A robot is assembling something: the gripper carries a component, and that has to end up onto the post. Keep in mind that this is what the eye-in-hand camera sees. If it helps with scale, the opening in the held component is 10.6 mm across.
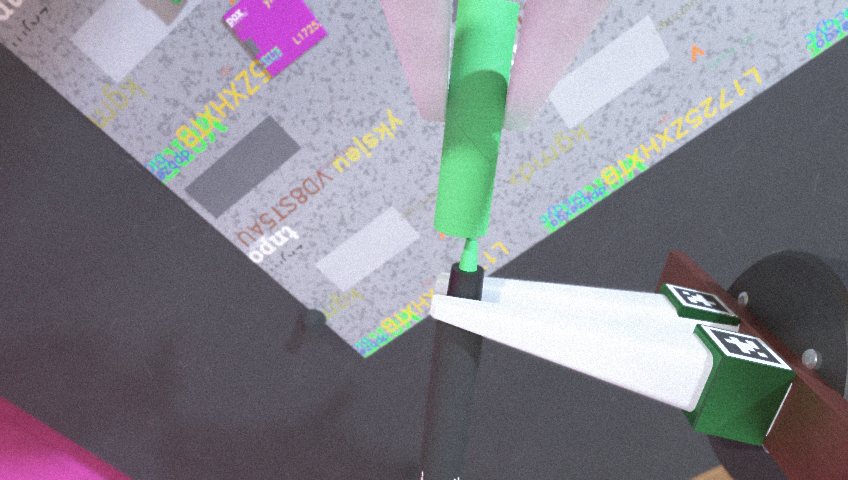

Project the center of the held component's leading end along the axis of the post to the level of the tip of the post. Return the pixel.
(458, 243)

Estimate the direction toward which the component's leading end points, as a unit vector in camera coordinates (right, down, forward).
[-0.10, 0.95, 0.31]

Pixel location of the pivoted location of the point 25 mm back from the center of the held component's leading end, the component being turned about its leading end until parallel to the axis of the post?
(472, 130)

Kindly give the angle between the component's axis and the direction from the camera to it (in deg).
74

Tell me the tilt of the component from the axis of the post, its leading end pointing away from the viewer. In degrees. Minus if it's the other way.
0

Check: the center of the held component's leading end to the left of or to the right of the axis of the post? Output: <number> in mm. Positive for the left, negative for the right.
3.3

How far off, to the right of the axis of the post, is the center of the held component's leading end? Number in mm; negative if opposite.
-3.3

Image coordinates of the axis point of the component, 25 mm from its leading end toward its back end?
(472, 130)

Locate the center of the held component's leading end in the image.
(460, 229)

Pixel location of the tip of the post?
(471, 239)

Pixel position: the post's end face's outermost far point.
(471, 237)

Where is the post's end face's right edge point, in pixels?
(477, 240)

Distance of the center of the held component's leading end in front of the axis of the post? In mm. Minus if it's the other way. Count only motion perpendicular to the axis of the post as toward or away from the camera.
5.4
